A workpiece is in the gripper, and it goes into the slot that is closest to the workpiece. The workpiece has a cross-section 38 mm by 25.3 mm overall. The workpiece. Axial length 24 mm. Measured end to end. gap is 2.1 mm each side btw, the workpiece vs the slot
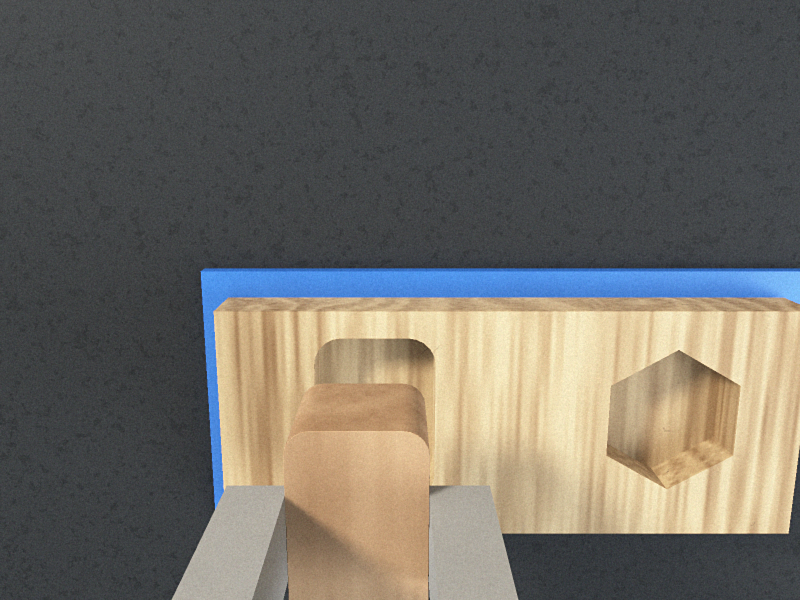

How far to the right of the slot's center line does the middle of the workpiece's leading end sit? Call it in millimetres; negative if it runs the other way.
-1
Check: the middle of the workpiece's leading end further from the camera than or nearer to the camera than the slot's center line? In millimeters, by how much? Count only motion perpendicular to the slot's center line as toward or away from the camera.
nearer, 1 mm
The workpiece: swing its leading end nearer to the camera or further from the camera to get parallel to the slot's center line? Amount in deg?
further, 0.7°
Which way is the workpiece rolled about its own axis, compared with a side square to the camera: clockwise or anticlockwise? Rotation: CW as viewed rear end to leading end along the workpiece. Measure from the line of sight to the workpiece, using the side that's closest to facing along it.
anticlockwise
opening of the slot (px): (375, 421)
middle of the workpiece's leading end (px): (364, 469)
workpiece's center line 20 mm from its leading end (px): (358, 520)
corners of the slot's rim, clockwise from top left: (313, 338), (435, 338), (434, 499), (317, 499)
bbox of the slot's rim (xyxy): [313, 338, 435, 499]
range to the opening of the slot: 18.2 cm
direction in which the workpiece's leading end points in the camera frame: [0.00, -0.23, 0.97]
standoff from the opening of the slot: 28 mm
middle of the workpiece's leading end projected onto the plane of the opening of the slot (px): (369, 418)
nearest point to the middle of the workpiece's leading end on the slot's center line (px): (370, 472)
